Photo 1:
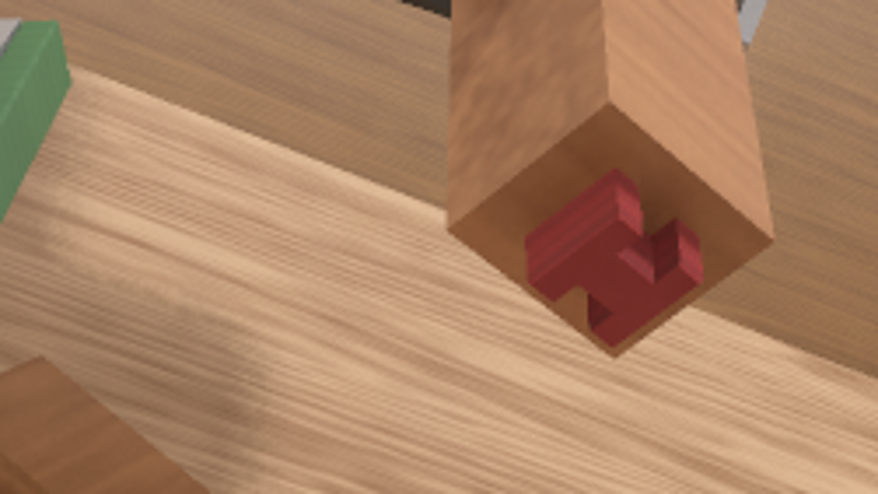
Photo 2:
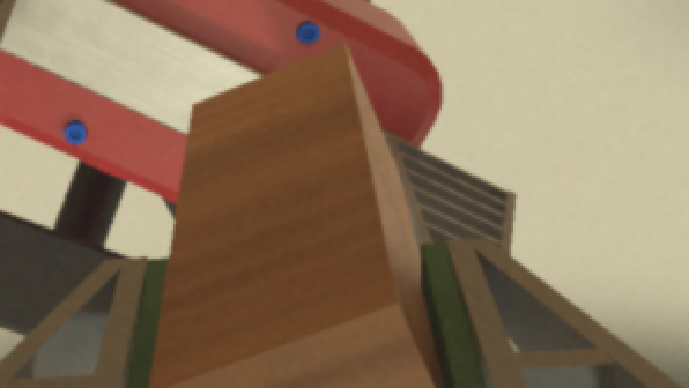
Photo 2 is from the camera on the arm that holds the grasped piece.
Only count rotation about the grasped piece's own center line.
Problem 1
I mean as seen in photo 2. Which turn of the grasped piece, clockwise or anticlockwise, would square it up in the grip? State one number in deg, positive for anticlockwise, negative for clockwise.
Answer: -20
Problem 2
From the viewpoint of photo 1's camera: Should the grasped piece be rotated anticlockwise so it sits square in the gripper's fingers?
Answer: Yes
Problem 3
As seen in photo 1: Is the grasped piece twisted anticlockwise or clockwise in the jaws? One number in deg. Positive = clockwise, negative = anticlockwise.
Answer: 20
